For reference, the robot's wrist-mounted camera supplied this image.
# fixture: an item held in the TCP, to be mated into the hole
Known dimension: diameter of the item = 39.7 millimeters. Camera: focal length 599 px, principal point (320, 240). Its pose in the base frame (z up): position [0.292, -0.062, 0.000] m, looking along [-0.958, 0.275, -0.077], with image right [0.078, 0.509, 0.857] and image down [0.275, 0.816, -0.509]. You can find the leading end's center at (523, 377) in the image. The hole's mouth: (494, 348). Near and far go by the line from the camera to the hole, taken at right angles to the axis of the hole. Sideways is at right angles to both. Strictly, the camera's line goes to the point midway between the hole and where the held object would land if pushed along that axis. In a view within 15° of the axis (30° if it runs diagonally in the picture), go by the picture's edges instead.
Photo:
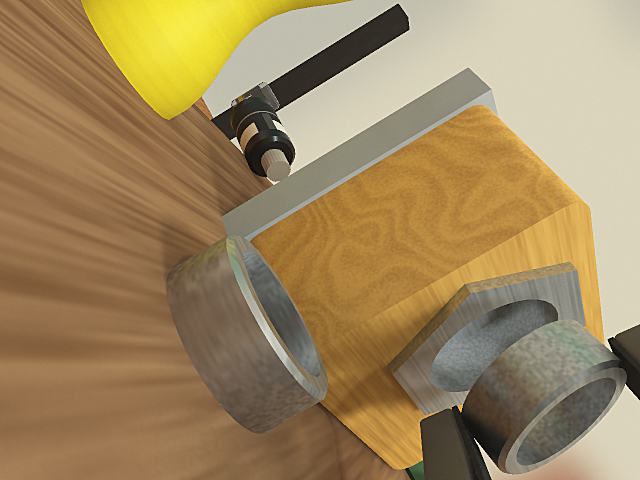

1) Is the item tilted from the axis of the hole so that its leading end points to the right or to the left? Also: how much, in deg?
Left, 8.8°
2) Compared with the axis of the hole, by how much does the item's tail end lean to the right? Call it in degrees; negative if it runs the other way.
8.8
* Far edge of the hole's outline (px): (511, 373)
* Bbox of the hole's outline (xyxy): [430, 299, 558, 392]
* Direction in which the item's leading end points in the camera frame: [-0.46, -0.58, 0.67]
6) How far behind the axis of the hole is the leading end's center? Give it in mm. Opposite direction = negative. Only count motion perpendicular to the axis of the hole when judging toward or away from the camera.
-17.9
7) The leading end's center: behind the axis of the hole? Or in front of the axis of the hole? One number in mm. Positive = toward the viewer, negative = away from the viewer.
17.9
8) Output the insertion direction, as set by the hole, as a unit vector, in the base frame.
[-0.85, -0.52, 0.00]
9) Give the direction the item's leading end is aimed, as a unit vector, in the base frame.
[-0.84, -0.52, -0.15]
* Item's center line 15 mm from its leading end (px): (566, 422)
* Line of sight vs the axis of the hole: 64.2°
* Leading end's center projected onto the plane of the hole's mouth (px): (484, 320)
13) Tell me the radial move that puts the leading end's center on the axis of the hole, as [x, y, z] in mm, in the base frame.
[-9.4, 15.4, -0.5]
